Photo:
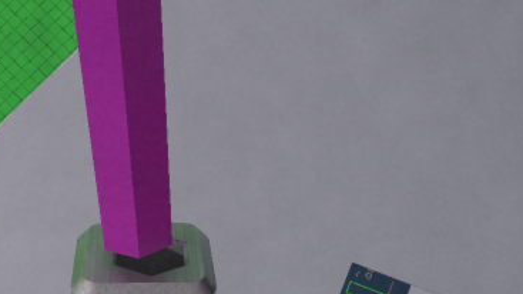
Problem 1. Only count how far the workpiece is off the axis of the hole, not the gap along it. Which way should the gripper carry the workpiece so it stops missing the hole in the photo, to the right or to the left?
It should carry it to the right.

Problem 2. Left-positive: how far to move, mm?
-2 mm

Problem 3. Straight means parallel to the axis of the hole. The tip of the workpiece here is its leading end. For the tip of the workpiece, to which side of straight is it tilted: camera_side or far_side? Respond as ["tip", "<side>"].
["tip", "far_side"]

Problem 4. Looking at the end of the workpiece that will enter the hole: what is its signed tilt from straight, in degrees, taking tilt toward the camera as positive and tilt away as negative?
-3°

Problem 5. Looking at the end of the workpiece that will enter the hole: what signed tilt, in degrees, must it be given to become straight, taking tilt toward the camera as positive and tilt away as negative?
3°

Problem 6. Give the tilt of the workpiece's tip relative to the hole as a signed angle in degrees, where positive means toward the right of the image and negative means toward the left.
+4°
